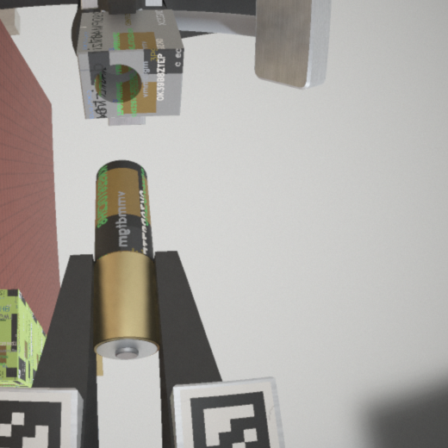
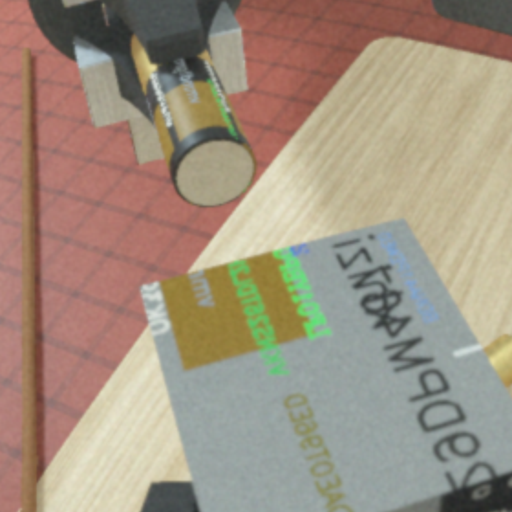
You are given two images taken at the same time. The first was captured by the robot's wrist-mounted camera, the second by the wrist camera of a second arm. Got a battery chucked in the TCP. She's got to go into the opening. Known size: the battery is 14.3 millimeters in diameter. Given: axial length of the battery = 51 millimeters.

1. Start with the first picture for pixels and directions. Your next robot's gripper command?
It's lined up and straight, so slide it straight in.
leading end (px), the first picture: [121, 177]
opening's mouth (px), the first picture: [118, 84]
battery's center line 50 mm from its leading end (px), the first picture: [126, 350]
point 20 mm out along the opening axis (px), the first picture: [119, 118]
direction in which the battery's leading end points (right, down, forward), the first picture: [-0.02, -0.81, 0.59]
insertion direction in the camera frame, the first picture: [-0.02, -0.81, 0.59]
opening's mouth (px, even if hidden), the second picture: [297, 381]
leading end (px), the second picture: [215, 173]
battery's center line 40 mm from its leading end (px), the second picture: [173, 63]
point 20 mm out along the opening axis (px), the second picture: [256, 279]
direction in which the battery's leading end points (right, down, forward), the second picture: [0.34, 0.74, -0.58]
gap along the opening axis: 46.7 mm
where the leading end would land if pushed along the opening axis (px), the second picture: [297, 380]
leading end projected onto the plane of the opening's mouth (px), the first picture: [118, 84]
